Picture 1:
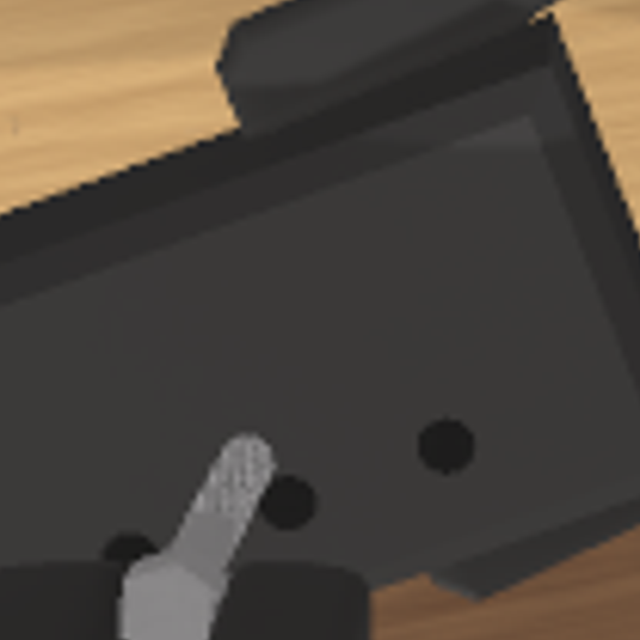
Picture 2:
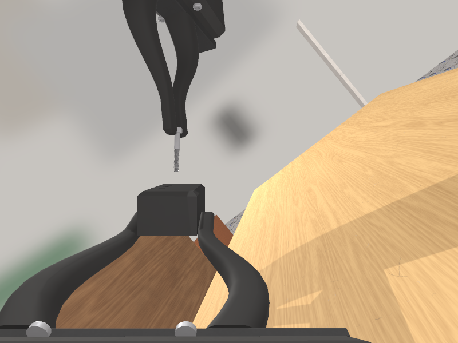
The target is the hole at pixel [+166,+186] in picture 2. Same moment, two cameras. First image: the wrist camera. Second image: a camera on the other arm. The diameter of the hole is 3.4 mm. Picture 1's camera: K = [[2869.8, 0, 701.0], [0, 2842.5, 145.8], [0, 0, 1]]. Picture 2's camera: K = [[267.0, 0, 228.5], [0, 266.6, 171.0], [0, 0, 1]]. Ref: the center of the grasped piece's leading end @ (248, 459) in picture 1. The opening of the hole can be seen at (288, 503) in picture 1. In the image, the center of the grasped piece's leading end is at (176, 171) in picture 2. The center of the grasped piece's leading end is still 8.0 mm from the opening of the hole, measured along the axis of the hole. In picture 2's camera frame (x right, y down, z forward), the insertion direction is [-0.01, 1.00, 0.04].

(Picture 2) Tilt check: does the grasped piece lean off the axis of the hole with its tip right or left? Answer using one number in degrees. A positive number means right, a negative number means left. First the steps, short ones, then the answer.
Tip at (176, 171)
20 mm back along its center line: (177, 134)
If it were straight, that would be at (176, 134)
The difference has a component of 1.2 px right
At about 1.93 px/mm, that's 1.2 / 1.93 = 0.6 mm
Its back end leans asin(0.6 / 20) = 2° that way, so its tip points left
Final answer: -2
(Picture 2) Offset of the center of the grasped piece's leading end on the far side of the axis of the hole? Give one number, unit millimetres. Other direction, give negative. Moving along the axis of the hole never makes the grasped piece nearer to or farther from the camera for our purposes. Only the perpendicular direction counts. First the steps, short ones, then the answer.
Picture 2: tip at (176, 171), hole at (166, 186)
Picture 1: tip at (248, 459), hole at (288, 503)
Let g be the gap along the axis, d the offset away from picture 2's camera, and s the offset to the right in picture 2
s ≈ 5.3 mm
In picture 2 it looks 7.8 mm out along the axis: 1.0 g + 0.09 d = 7.8
In picture 1 it looks -1.7 mm out along the axis: 0.35 g + 0.71 d - 0.62 s = -1.7
Solving: g = 8.0 mm, d = -1.7 mm
Final answer: -1.7
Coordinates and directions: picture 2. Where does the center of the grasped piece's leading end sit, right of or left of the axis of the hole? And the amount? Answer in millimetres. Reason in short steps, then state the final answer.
Tip at (176, 171), hole at (166, 186)
Gap along the axis ≈ 8.0 mm
Pushed straight in, it lands at (176, 186)
Its miss has a component of 10.1 px right
Scale that way ≈ 1.93 px/mm
Offset = 10.1 / 1.93 = 5.2 mm
Final answer: Right, 5.2 mm
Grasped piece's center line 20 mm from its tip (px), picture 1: (181, 590)
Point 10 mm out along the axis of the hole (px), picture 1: (269, 564)
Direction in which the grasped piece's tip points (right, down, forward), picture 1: [0.01, -0.21, 0.98]
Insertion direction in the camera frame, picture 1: [-0.04, -0.22, 0.98]
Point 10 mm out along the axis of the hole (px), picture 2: (166, 168)
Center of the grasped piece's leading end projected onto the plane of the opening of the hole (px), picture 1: (263, 415)
